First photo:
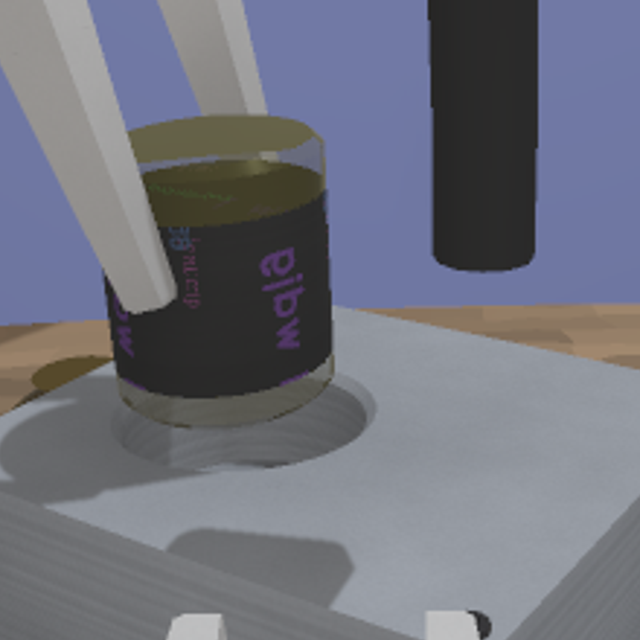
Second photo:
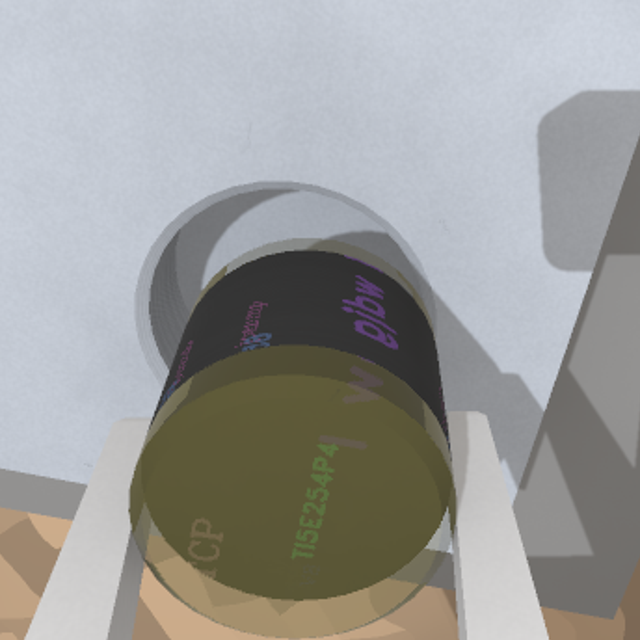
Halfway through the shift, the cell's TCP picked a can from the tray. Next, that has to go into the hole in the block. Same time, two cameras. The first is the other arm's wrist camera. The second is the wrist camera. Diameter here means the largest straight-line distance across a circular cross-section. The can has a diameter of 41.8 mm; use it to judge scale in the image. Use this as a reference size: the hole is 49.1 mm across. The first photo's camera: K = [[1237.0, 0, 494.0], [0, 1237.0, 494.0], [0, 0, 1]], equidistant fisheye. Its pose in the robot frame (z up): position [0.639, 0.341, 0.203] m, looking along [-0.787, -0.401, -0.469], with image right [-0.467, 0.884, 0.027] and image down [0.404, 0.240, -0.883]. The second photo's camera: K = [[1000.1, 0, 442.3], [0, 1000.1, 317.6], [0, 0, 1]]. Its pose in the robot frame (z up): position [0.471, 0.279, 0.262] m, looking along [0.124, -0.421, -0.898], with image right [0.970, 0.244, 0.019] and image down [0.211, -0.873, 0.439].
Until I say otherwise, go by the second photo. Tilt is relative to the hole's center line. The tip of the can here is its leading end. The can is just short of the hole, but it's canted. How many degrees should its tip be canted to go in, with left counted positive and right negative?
-3°

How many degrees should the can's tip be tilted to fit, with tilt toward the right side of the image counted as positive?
3°
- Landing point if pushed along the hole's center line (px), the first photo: (229, 421)
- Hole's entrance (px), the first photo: (243, 410)

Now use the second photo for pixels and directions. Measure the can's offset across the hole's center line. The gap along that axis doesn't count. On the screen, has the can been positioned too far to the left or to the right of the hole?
It has been positioned too far to the right.

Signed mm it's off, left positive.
-5.3 mm
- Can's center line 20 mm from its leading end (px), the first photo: (218, 286)
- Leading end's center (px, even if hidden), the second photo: (312, 347)
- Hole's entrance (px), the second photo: (286, 324)
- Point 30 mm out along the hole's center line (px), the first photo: (234, 265)
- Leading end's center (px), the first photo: (226, 383)
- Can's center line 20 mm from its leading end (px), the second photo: (306, 409)
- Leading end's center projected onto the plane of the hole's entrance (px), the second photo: (316, 327)
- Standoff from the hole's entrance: 0.79 cm
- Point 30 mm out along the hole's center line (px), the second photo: (262, 413)

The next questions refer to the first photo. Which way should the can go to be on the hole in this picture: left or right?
right

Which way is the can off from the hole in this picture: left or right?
left

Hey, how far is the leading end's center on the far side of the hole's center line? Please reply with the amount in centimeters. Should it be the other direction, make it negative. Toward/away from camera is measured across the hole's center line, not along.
-0.45

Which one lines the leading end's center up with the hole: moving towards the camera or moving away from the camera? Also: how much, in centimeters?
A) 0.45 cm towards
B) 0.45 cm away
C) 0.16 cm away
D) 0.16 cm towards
B
